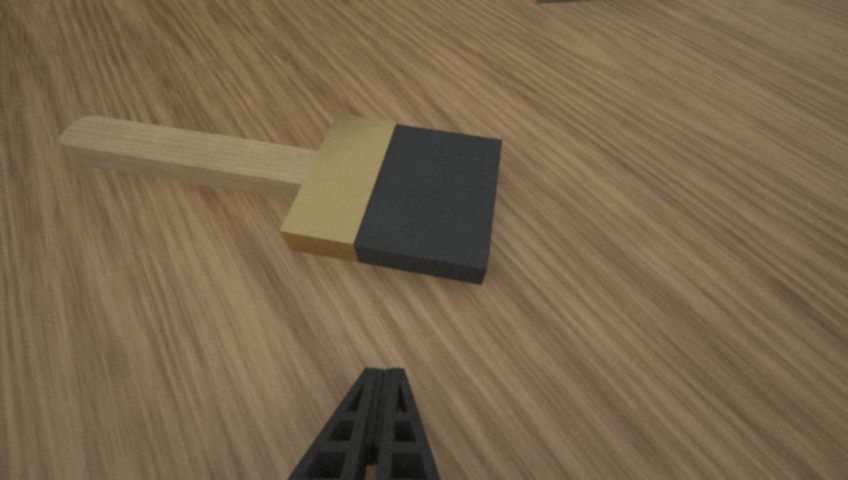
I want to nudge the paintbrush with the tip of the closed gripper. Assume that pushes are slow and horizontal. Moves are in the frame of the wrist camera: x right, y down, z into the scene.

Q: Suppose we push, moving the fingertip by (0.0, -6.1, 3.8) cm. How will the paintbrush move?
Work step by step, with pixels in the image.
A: The push goes from (384, 377) to (394, 187).
In the image, it goes mostly up.
The center of mass is at (327, 179).
The push's line passes right of the center of mass.
Pushing up, right of the center of mass, turns it counterclockwise.
Answer: It slides, and turns counterclockwise by about 15° (seen from above).
